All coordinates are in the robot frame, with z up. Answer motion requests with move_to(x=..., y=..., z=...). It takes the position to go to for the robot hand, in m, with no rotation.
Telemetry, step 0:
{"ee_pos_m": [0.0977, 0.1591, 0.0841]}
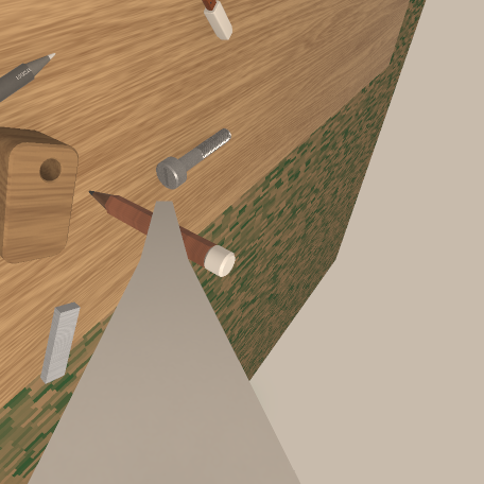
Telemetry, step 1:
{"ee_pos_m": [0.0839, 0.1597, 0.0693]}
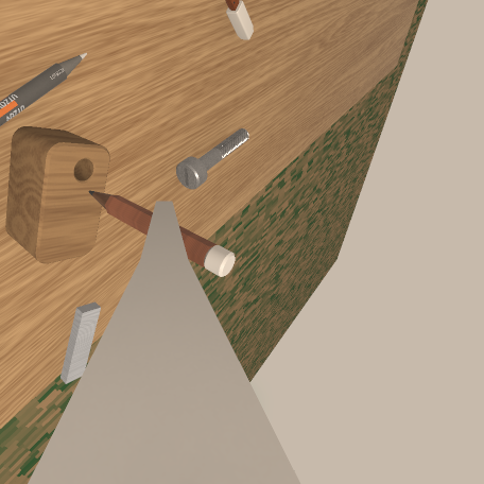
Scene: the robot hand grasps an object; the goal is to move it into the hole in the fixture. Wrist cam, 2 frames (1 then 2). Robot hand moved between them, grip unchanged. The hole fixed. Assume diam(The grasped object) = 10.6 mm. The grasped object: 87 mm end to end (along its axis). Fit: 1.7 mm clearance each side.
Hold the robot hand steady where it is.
move_to(x=0.0839, y=0.1597, z=0.0693)
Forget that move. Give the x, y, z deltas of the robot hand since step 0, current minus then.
[-0.0138, 0.0006, -0.0148]
